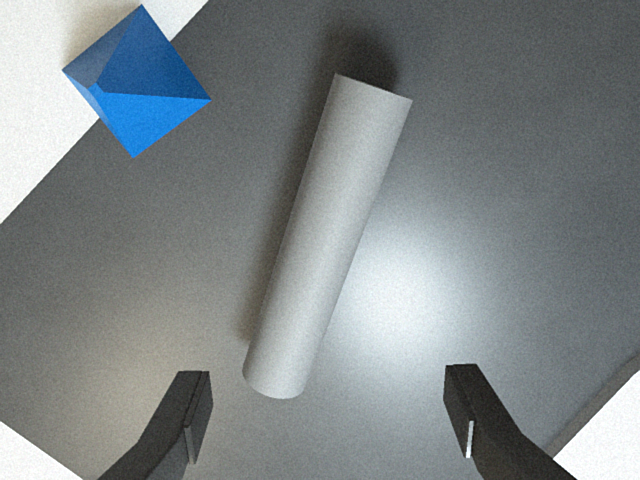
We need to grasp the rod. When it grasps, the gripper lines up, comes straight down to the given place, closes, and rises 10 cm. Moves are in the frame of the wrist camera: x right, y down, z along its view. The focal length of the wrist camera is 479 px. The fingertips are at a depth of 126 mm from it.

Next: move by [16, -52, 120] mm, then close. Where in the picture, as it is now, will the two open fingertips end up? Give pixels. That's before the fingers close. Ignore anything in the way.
[295, 215] and [414, 212]

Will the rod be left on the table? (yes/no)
yes
